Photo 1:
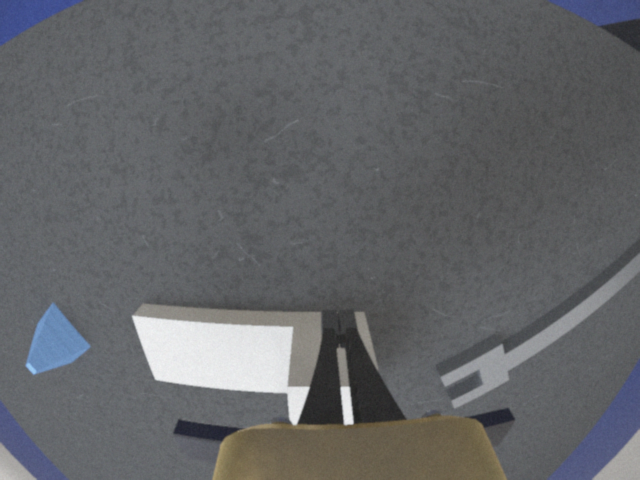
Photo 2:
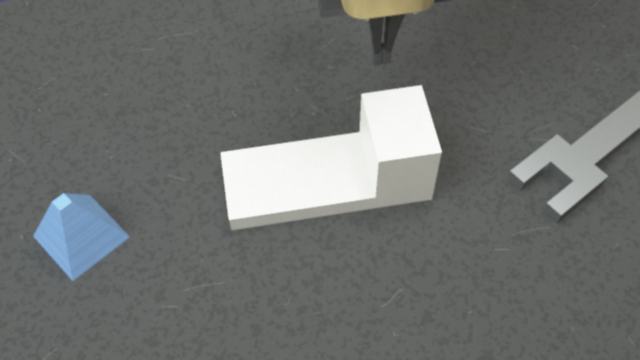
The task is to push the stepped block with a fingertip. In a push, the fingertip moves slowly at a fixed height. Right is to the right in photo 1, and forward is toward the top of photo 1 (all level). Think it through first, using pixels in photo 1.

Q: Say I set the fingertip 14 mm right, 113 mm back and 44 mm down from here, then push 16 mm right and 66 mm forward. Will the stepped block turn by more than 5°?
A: Center of mass: (283, 370)
Path: (347, 404) to (379, 337)
Looking along the push, its line passes 54 mm right of the center of mass.
Pushing on the right turns it counterclockwise.
Answer: Yes.
